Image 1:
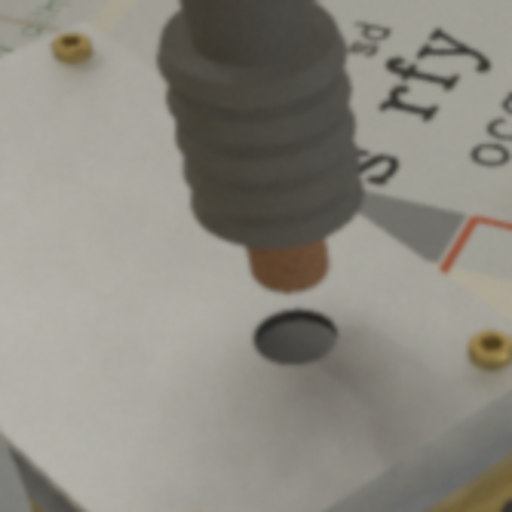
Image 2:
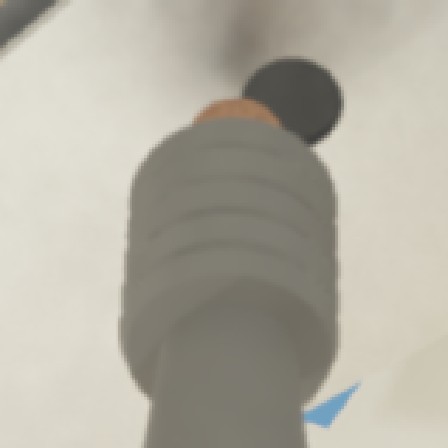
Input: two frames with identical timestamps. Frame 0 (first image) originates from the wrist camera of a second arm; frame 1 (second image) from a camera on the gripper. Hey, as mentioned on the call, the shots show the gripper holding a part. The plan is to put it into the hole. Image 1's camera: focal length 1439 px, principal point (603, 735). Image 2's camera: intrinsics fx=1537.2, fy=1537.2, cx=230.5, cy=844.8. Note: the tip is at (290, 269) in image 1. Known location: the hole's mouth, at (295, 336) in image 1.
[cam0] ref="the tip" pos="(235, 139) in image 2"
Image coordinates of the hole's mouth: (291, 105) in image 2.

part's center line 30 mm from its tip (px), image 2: (227, 387)
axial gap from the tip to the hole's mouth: 5 mm

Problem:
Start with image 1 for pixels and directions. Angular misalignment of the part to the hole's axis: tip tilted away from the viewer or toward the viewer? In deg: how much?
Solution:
0 degrees
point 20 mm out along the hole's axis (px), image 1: (267, 177)
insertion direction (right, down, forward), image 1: [-0.04, 0.56, 0.83]
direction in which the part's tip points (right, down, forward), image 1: [-0.03, 0.57, 0.82]

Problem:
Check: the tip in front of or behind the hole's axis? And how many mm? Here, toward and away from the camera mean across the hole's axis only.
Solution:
behind, 5 mm

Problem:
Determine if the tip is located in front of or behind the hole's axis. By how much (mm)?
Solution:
behind, 5 mm
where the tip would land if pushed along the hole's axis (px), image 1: (297, 306)

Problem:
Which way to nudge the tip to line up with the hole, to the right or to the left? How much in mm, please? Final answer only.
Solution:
left, 1 mm

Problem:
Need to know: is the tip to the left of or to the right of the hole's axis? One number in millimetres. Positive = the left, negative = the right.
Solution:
-1
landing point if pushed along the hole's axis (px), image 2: (236, 103)
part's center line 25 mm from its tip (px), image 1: (252, 51)
